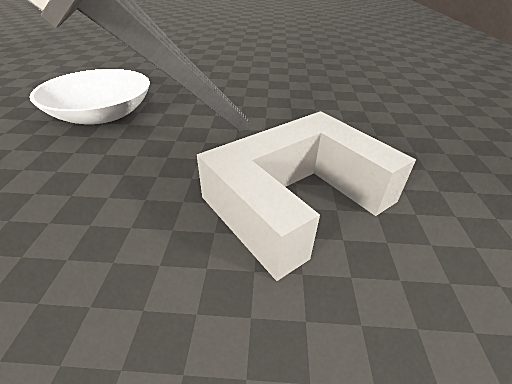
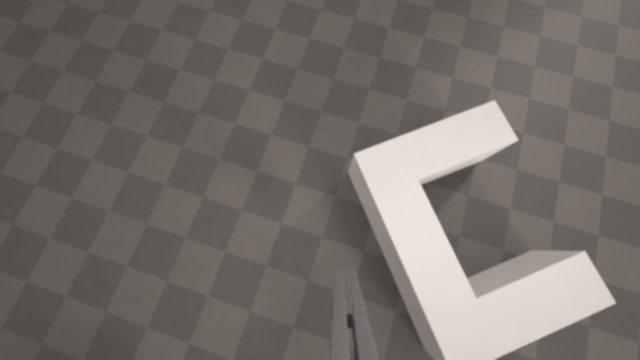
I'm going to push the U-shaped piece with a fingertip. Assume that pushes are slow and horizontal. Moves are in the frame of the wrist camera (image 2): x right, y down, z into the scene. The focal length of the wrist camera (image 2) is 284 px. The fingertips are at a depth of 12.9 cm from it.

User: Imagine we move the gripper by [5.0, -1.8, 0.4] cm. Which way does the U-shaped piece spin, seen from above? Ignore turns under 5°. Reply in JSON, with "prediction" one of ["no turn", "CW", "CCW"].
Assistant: {"prediction": "no turn"}

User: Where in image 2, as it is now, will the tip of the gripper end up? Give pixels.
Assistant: [451, 234]

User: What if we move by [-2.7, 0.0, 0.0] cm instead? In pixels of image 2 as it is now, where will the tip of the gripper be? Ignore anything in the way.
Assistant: [285, 276]

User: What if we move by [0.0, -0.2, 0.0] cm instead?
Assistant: [344, 271]
